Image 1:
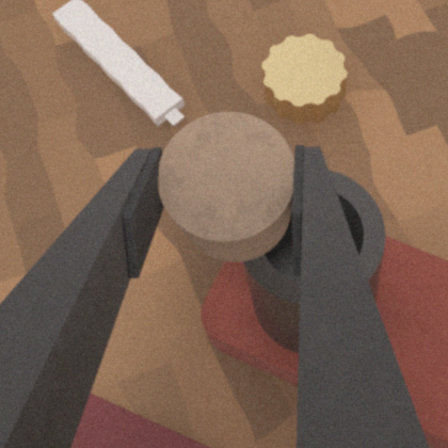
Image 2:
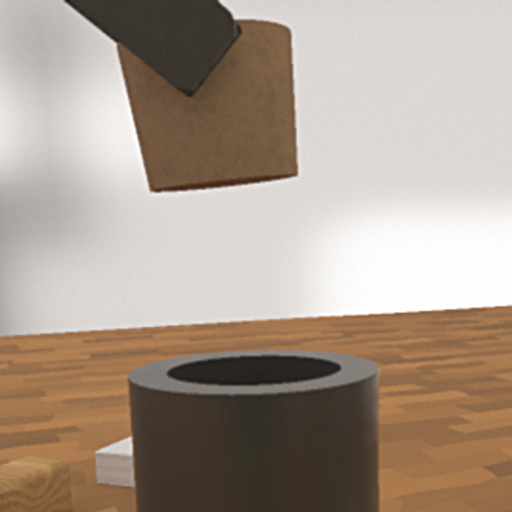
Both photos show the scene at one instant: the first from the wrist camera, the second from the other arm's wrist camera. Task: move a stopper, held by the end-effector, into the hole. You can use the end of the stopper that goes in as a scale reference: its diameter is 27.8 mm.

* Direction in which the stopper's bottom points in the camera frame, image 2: [0.11, 0.97, 0.20]
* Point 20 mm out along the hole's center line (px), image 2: [250, 243]
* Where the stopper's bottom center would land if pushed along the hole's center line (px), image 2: [231, 352]
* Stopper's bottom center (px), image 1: [236, 209]
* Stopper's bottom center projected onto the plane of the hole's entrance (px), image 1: [246, 254]
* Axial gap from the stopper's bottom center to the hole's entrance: 29.8 mm
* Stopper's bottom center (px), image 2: [224, 183]
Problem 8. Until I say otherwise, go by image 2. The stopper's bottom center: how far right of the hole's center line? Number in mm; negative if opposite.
-3.8
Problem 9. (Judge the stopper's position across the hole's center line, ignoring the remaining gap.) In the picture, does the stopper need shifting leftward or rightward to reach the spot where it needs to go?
It needs shifting rightward.
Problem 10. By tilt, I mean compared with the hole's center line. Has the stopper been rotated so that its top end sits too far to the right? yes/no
no
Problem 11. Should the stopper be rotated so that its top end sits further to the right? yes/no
yes
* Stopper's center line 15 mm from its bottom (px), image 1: [230, 188]
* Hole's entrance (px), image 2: [254, 369]
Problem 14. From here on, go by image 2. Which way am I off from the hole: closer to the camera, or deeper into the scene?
Deeper into the scene.
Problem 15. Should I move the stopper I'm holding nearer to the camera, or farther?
I should move it nearer.
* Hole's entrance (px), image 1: [312, 234]
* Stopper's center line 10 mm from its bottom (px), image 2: [216, 124]
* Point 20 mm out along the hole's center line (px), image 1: [311, 203]
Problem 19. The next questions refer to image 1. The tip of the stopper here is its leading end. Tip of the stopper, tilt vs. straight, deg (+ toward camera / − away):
-6°
